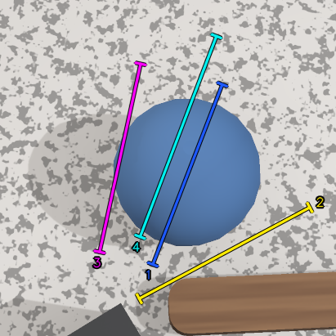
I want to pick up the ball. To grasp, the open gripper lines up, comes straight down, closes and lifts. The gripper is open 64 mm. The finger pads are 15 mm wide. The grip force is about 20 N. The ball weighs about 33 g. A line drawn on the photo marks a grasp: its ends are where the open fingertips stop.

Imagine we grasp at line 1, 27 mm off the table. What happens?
It's held firmly, and lifts cleanly.
